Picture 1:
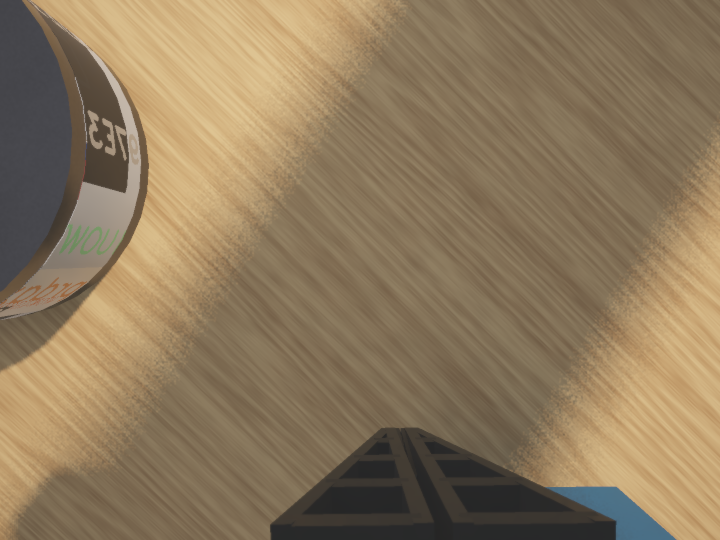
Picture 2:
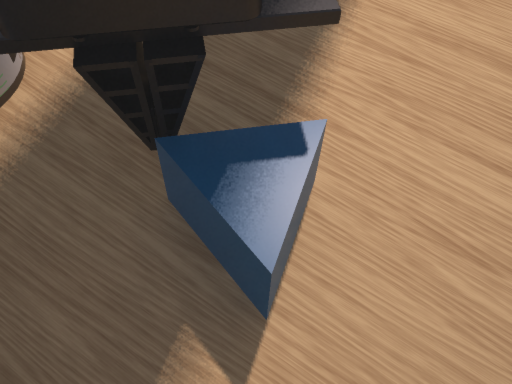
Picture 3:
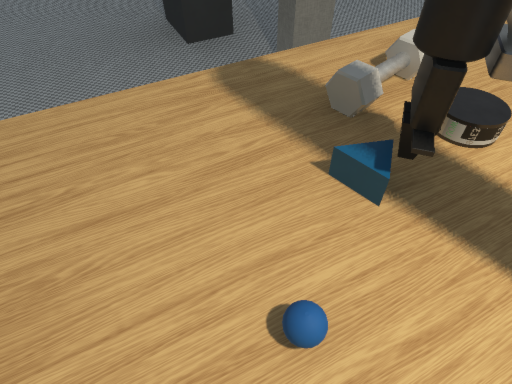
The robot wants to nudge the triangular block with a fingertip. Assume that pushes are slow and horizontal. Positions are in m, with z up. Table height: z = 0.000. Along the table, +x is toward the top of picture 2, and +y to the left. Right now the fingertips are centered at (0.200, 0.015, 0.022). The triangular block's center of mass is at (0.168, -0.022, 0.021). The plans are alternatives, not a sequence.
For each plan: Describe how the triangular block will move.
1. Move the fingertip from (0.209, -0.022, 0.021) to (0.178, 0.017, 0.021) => It slides, and turns counterclockwise by about 20° (seen from above).
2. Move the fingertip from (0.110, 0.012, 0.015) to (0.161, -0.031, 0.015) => It slides, and turns counterclockwise by about 45° (seen from above).
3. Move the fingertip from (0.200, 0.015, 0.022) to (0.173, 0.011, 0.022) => It slides, and turns counterclockwise by about 25° (seen from above).
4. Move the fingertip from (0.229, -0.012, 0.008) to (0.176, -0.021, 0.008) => It slides along with almost no turn.
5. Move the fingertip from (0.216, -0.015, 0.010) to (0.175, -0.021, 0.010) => It slides along with almost no turn.
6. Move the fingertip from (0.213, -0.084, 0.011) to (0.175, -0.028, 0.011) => It slides, and turns counterclockwise by about 30° (seen from above).
